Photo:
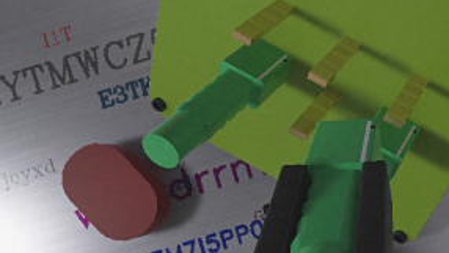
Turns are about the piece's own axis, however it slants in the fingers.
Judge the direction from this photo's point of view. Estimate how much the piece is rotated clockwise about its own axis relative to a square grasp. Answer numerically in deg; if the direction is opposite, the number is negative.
0
